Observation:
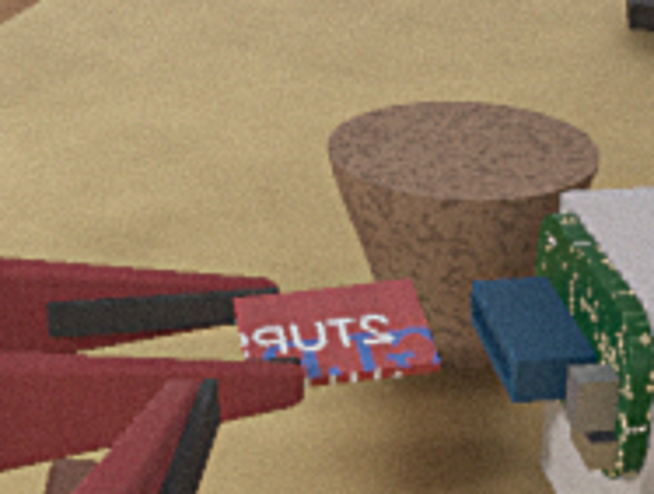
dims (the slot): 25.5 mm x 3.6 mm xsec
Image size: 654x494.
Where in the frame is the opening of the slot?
[491, 339]
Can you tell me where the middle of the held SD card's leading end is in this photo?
[425, 323]
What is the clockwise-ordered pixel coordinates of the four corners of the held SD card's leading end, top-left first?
[411, 278], [440, 361], [440, 371], [411, 287]
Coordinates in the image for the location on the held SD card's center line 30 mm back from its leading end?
[253, 343]
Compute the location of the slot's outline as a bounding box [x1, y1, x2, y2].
[472, 297, 510, 385]
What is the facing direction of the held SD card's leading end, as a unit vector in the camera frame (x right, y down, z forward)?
[0.98, -0.11, 0.18]
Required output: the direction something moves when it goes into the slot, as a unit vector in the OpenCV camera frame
[0.98, -0.06, 0.20]
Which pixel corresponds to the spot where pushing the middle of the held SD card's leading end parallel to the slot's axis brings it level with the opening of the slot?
[483, 319]
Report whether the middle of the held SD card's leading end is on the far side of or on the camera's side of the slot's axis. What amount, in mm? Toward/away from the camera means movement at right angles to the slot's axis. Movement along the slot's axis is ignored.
Can't tell exactly from this view: probably between 2 mm to the far side and 13 mm to the far side. I'd look again from closer, or from another side.
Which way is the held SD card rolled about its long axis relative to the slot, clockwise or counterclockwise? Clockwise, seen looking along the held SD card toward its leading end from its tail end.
Clockwise
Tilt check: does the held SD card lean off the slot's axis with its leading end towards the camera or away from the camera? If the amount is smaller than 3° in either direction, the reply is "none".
none
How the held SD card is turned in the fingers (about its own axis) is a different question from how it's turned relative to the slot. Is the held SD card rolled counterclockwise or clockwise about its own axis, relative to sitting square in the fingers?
Clockwise
